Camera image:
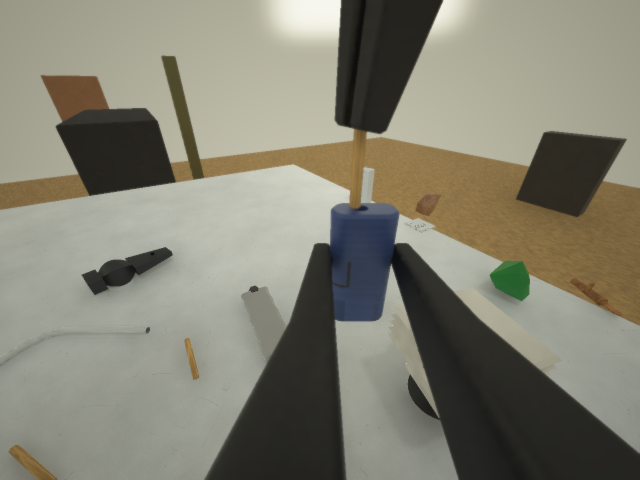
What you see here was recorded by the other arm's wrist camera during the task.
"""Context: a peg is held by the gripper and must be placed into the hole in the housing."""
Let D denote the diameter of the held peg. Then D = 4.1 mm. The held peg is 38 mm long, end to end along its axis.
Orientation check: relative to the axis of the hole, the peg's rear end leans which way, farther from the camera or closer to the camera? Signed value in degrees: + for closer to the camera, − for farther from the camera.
0
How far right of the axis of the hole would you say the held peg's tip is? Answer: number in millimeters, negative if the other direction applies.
-2
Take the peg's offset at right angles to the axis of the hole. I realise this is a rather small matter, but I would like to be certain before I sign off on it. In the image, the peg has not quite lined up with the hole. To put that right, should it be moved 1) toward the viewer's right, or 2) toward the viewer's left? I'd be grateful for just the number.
1
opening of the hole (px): x=360, y=208
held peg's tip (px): x=354, y=207
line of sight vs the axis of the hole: 68°
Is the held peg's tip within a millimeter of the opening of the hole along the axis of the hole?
yes
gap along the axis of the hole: 0 mm
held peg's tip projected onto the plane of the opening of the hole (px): x=354, y=208
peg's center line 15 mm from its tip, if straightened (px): x=357, y=165
